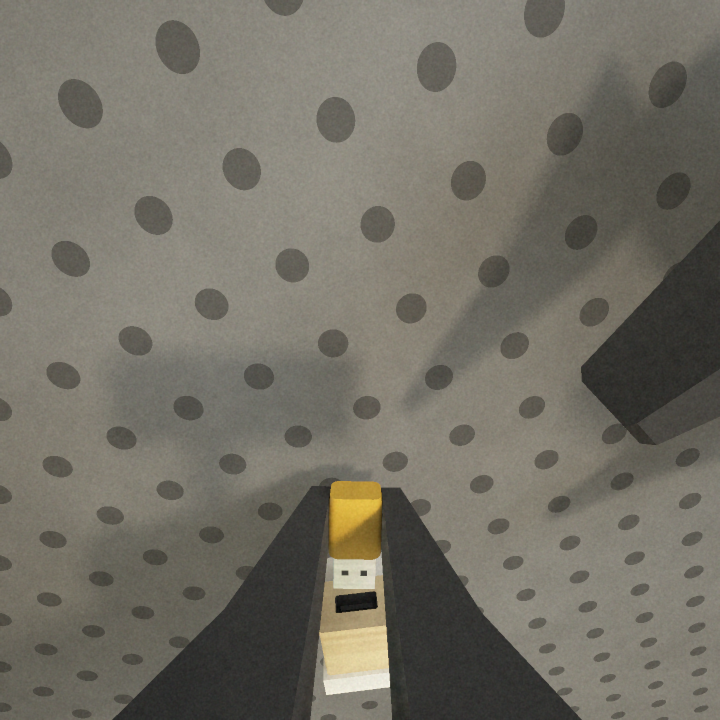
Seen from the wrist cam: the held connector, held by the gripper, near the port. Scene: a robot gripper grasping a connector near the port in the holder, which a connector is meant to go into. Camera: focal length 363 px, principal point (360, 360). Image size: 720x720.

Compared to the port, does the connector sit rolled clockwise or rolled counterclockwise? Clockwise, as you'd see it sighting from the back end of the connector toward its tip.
Clockwise
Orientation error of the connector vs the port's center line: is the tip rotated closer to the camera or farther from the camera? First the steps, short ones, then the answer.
If it were straight, the connector would be seen about 34° from end-on
It's seen about 45° from end-on
Its back end leans 45 - 34 = 11° farther from the camera, so its tip points closer to the camera
So: Closer
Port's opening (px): (356, 601)
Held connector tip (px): (354, 583)
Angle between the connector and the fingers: 89°
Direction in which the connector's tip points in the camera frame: [-0.02, 0.97, 0.24]
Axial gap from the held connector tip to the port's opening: 8.9 mm
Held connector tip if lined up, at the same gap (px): (353, 583)
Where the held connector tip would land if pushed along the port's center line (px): (356, 601)
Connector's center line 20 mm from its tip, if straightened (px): (348, 535)
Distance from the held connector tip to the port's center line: 0.1 mm
